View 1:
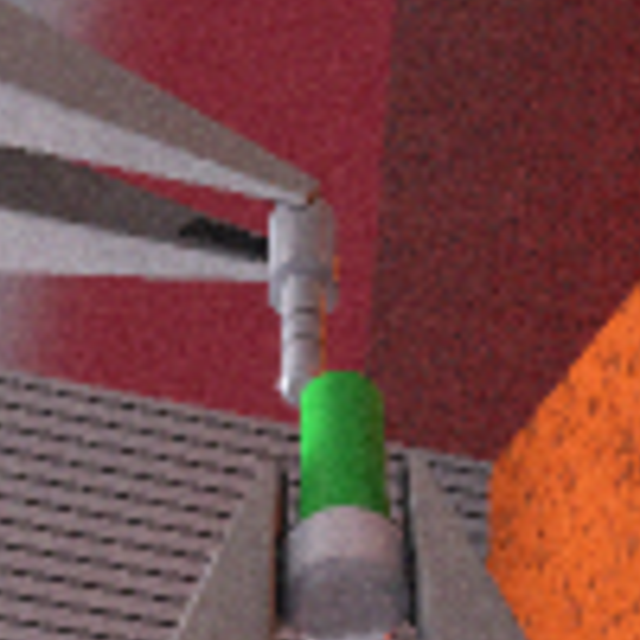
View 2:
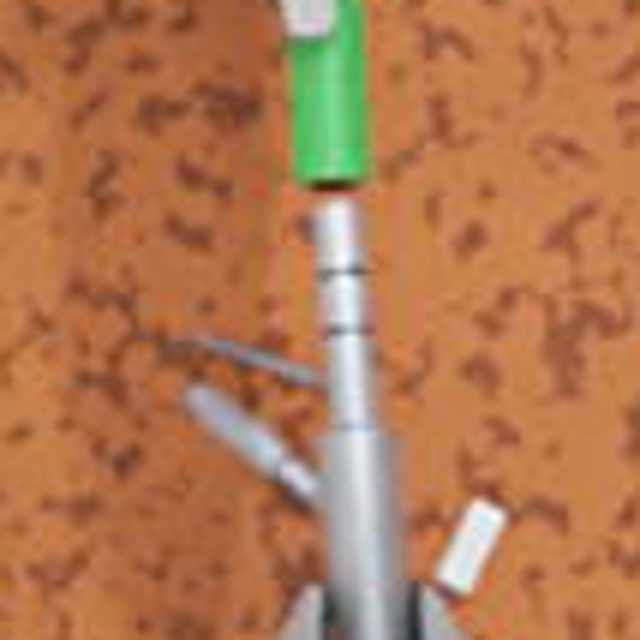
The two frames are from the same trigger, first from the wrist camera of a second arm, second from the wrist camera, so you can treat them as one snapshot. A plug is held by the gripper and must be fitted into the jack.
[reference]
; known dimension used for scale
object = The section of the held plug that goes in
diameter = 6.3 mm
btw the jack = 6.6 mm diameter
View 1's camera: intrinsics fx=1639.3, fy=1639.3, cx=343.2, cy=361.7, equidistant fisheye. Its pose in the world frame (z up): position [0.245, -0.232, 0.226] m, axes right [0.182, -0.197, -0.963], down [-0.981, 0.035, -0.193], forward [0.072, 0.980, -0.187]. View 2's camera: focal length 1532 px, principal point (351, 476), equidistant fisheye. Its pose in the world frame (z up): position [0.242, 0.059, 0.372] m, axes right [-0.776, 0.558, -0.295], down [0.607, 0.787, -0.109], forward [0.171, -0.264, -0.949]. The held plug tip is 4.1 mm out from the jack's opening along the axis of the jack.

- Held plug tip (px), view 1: (304, 389)
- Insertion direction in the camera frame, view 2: [-0.05, -1.00, 0.08]
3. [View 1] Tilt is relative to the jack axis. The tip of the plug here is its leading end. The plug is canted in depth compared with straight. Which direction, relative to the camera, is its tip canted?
Toward the camera
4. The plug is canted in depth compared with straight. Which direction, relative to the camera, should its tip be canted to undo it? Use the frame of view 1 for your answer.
Away from the camera
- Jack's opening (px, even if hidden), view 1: (341, 404)
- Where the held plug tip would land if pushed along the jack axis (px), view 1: (303, 406)
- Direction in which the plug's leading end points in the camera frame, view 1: [0.03, 0.47, -0.88]
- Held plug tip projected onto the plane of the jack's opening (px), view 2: (334, 175)
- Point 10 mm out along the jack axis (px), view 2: (337, 258)
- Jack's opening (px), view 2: (334, 185)
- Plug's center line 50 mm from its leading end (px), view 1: (302, 236)
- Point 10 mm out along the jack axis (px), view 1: (340, 364)
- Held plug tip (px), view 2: (336, 206)
